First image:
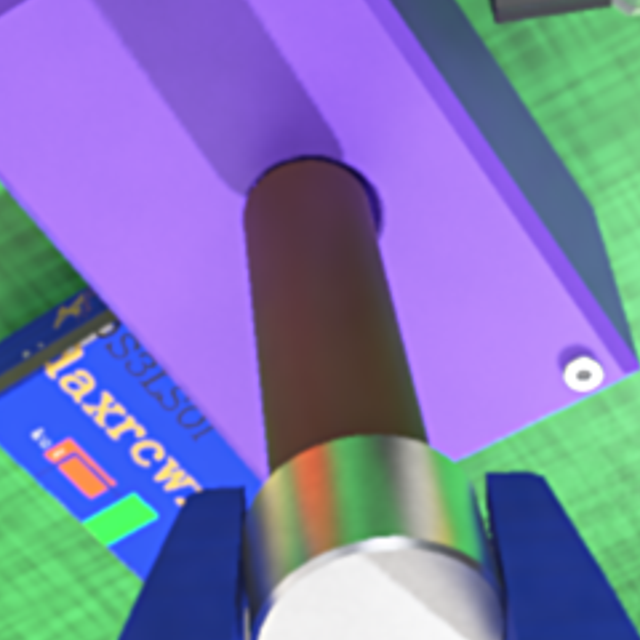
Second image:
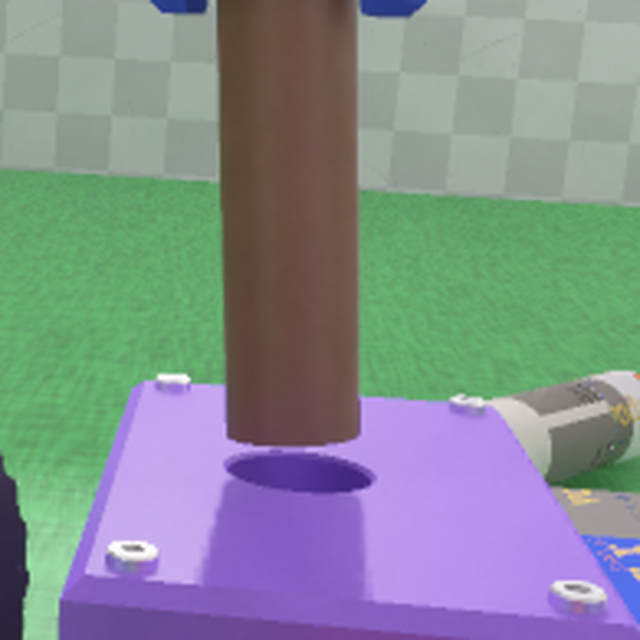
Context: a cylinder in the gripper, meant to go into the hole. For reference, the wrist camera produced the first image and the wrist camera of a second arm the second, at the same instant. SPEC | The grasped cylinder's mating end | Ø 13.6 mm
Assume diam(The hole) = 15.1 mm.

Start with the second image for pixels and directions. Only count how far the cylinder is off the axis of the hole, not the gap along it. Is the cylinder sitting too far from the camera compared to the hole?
No
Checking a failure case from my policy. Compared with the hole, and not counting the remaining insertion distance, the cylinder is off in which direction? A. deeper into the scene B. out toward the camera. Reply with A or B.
B
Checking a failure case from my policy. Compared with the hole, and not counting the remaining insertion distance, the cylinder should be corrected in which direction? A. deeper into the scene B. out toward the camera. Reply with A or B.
A
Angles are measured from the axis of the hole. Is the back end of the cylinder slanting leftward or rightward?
It slants leftward.
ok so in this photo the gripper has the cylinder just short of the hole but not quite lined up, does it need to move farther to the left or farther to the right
farther to the right
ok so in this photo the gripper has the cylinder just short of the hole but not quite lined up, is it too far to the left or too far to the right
too far to the left
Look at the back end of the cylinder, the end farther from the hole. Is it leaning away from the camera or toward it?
Away
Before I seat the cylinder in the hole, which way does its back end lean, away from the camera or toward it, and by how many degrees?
Away from the camera, by 3.1 degrees.
